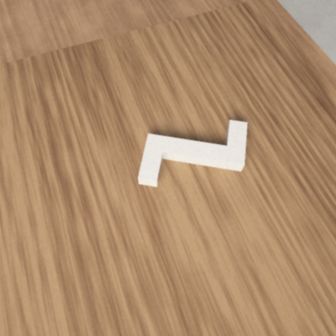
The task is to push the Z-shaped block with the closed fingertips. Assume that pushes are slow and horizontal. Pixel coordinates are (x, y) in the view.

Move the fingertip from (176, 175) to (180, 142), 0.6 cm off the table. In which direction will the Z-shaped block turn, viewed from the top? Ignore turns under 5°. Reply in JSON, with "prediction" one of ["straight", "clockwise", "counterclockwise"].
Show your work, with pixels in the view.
In the view, it goes mostly up.
The center of mass is at (194, 152).
The push's line passes left of the center of mass.
Pushing up, left of the center of mass, turns it clockwise.
Answer: {"prediction": "clockwise"}
